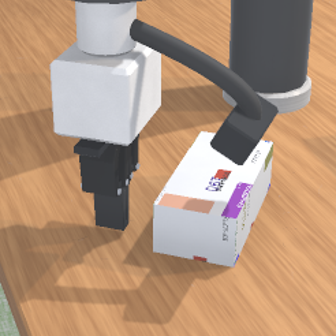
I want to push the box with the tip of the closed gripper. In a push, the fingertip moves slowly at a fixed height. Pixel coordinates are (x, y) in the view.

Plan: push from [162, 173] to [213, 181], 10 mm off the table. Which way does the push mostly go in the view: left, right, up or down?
right

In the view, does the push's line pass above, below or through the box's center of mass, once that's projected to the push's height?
Above it

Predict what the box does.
It slides, and turns clockwise by about 20° (seen from above).
